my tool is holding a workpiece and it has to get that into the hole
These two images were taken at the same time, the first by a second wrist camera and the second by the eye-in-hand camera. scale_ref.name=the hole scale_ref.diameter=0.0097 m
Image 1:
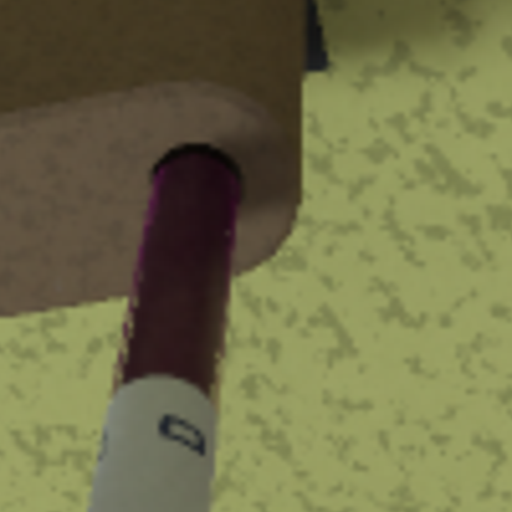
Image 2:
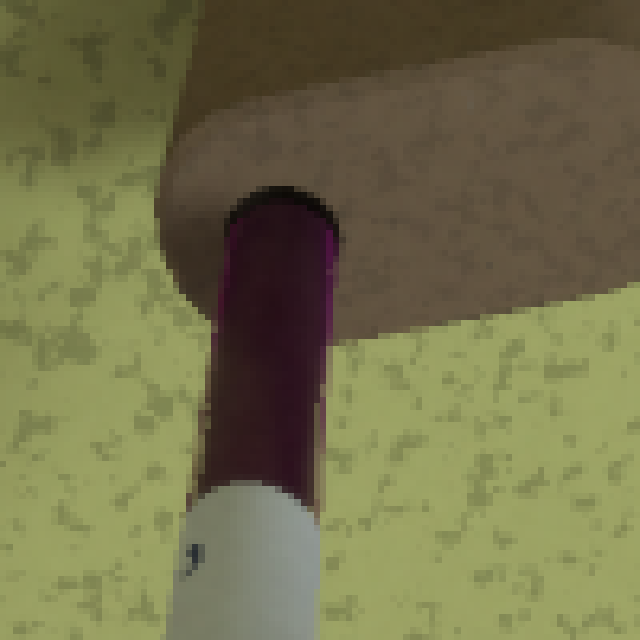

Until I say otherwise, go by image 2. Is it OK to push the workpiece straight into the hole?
Yes. It's lined up and straight, so guide it straight in.
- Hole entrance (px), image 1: (197, 185)
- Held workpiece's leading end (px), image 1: (195, 190)
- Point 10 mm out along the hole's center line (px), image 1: (190, 232)
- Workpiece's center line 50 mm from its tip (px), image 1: (151, 495)
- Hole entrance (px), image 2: (282, 238)
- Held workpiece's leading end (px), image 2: (282, 245)
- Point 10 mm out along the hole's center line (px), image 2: (275, 298)
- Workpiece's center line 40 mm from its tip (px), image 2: (250, 535)
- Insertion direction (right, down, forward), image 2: [-0.05, -0.44, 0.90]
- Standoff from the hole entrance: 1.1 mm
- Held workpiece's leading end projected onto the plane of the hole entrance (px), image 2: (282, 239)
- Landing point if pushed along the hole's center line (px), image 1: (196, 185)
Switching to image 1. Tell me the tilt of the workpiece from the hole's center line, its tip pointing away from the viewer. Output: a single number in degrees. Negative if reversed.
0.1
